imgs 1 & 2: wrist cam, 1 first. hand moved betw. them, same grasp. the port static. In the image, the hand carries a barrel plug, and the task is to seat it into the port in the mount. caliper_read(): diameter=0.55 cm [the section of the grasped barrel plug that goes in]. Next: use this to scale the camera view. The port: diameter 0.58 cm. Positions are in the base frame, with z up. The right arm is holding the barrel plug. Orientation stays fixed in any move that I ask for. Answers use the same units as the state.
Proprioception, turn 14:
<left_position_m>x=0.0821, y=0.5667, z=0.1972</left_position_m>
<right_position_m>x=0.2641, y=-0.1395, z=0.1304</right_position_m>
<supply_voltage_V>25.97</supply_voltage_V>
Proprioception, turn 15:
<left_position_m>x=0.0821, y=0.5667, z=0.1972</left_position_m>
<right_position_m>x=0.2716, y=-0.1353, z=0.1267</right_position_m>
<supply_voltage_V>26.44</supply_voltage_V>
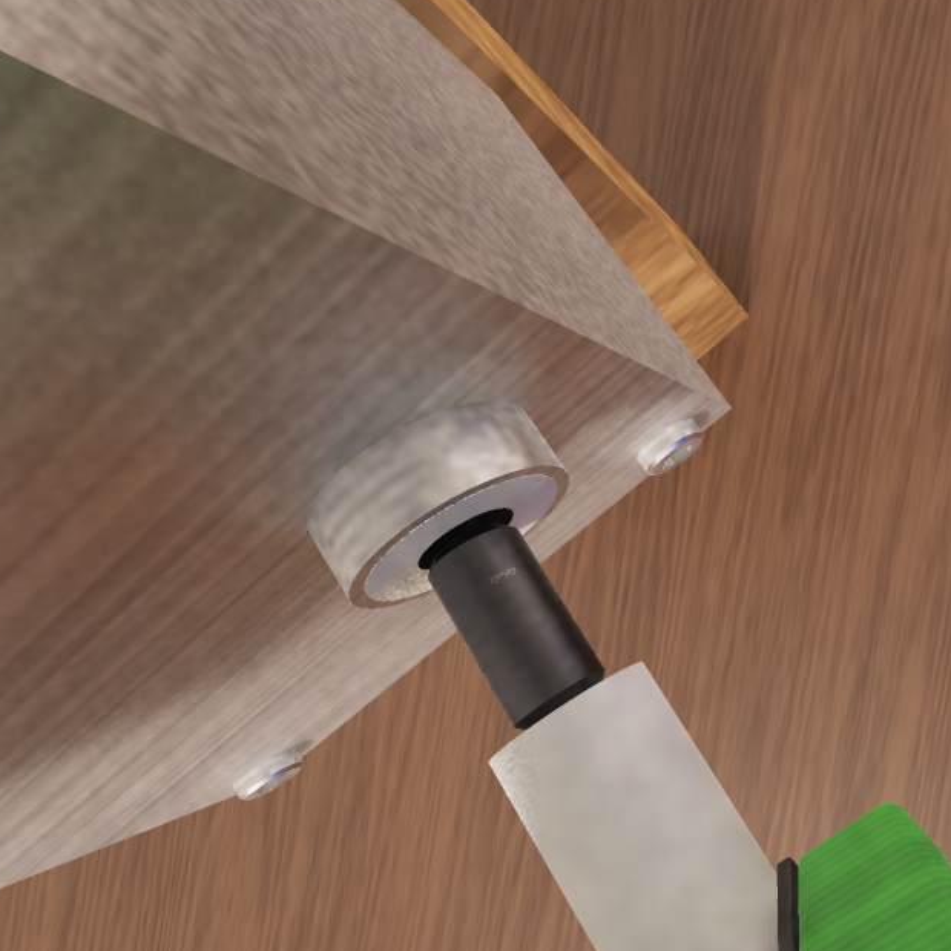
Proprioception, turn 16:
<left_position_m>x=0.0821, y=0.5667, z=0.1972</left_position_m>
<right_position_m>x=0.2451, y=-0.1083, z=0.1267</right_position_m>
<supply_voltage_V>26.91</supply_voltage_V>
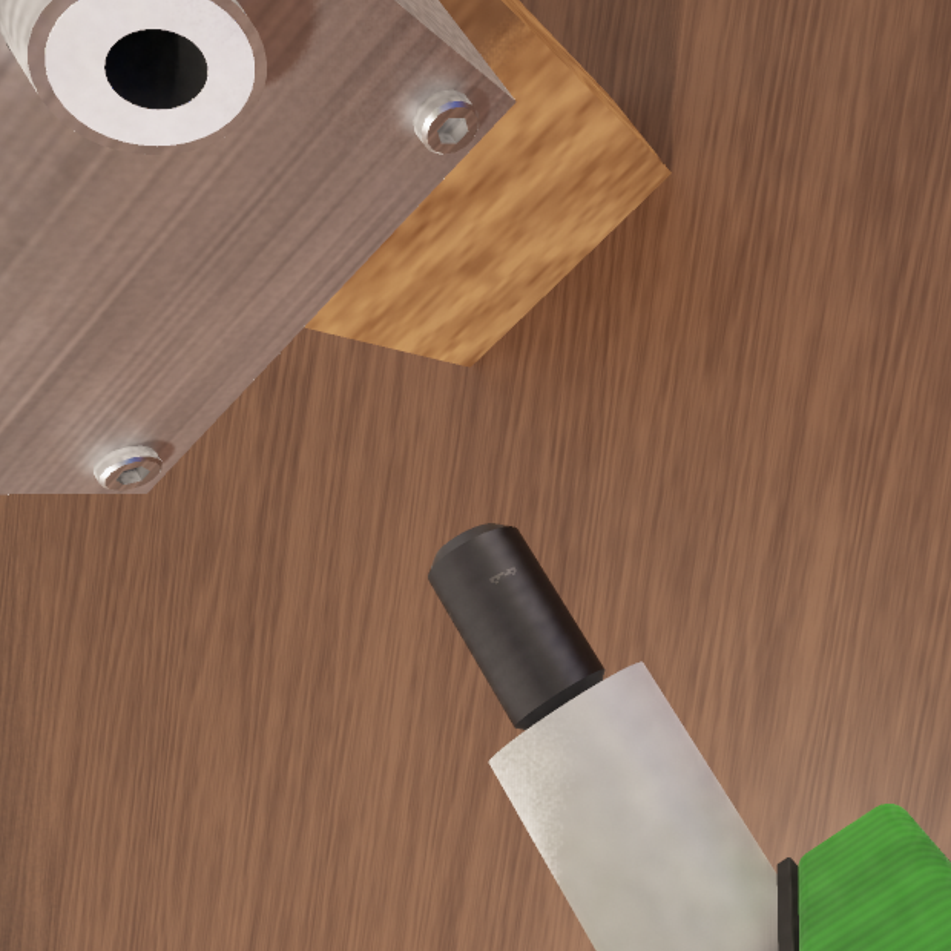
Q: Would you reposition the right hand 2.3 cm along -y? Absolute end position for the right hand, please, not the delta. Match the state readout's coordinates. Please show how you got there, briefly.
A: Now at x=0.2451, y=-0.1083, z=0.1267
Move by x=0.0000, y=-0.0230, z=0.0000
x: 0.2451 + 0.0000 = 0.2451
y: -0.1083 - 0.0230 = -0.1313
z: 0.1267 + 0.0000 = 0.1267
Answer: x=0.2451, y=-0.1313, z=0.1267
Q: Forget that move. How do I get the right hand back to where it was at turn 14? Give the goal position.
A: x=0.2641, y=-0.1395, z=0.1304
